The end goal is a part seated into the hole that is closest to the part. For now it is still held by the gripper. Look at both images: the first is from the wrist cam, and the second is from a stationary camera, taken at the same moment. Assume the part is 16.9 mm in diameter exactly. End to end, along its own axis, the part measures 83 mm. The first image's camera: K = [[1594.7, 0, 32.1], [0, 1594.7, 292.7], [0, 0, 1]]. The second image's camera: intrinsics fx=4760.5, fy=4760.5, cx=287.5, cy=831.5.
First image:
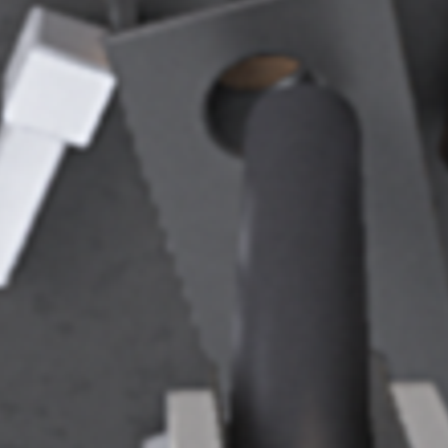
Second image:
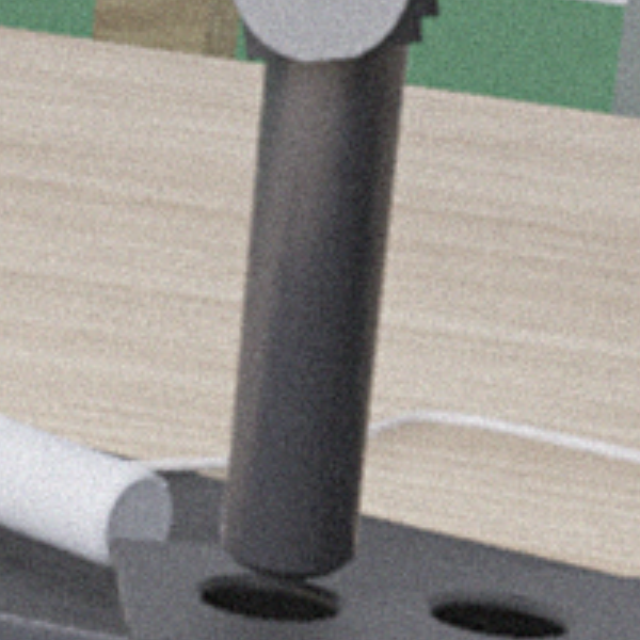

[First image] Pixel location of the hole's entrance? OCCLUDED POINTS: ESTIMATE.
[265, 109]
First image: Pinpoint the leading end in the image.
[303, 126]
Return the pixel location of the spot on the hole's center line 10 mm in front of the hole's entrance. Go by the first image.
[272, 144]
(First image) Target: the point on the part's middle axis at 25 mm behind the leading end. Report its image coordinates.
[302, 223]
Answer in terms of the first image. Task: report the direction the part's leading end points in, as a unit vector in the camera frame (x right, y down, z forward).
[0.14, -0.61, 0.78]
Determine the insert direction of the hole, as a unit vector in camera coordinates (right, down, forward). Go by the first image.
[0.02, -0.61, 0.79]
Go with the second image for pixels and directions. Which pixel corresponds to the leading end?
[287, 557]
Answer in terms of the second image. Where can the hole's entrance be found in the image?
[270, 597]
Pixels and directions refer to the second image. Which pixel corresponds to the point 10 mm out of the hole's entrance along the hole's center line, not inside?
[278, 519]
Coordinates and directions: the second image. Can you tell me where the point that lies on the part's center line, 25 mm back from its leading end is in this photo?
[305, 368]
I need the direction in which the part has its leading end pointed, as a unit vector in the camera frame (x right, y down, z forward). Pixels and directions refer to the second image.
[-0.09, 0.89, 0.45]
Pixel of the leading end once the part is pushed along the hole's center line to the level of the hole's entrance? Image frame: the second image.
[283, 587]
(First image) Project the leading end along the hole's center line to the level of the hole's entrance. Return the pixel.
[300, 112]
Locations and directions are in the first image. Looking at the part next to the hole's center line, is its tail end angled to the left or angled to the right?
left
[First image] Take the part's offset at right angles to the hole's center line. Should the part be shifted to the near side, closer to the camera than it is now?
Yes
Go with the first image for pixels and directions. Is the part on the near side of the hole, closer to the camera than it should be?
No
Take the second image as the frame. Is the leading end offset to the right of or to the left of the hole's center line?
right
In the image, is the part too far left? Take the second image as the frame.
No
